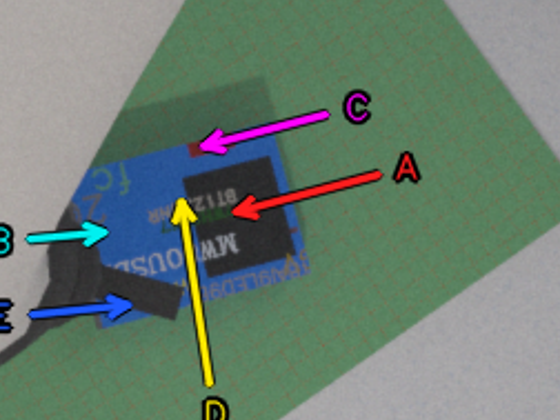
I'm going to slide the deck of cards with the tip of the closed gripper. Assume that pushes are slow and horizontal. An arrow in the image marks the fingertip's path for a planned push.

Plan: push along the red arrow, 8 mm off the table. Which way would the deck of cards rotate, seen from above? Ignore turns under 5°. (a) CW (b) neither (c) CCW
b
